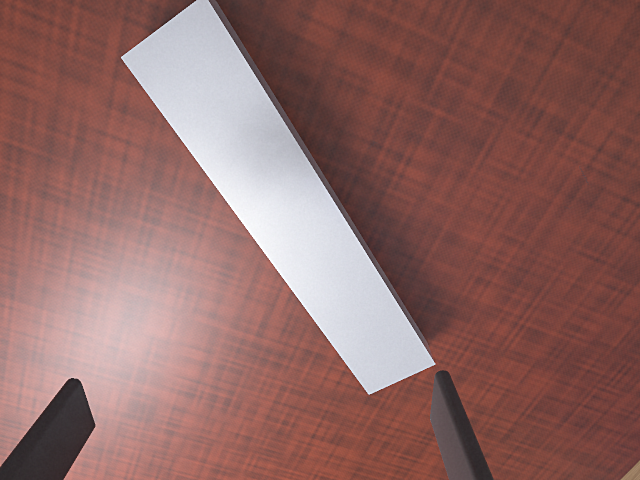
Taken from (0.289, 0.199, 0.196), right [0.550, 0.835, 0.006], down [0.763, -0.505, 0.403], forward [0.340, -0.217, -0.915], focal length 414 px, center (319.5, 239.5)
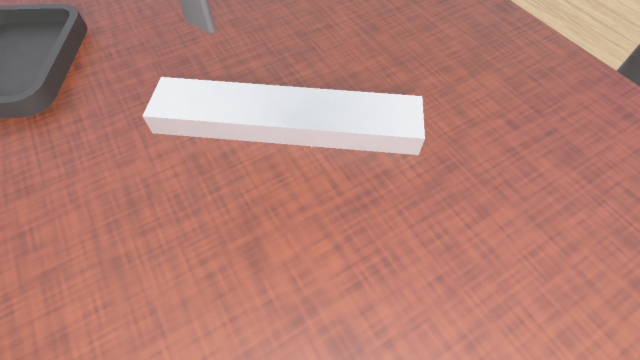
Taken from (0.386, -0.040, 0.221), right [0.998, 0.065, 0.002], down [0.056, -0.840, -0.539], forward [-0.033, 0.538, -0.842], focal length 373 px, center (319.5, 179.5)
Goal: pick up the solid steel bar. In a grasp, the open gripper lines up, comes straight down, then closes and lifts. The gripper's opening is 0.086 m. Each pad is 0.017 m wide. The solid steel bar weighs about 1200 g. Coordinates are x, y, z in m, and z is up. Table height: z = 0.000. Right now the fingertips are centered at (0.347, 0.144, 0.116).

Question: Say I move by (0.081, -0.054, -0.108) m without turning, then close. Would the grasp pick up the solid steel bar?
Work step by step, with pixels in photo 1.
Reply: Open fingertips: (218, 387) and (365, 384)
Their height above the table: 0.009 m
Way in: a finger hits the solid steel bar at (372, 387).
Answer: No.

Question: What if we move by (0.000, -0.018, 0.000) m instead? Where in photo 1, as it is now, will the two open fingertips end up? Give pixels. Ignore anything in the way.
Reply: (40, 431) and (368, 424)

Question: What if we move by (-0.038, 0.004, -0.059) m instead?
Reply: (103, 199) and (349, 193)

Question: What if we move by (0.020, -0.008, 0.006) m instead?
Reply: (116, 479) and (446, 472)

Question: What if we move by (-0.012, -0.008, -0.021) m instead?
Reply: (78, 334) and (371, 327)

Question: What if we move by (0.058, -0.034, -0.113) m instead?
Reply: (221, 340) and (373, 336)

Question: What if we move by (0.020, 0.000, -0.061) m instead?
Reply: (203, 317) and (415, 312)

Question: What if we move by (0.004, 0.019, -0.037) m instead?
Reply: (196, 299) and (458, 293)
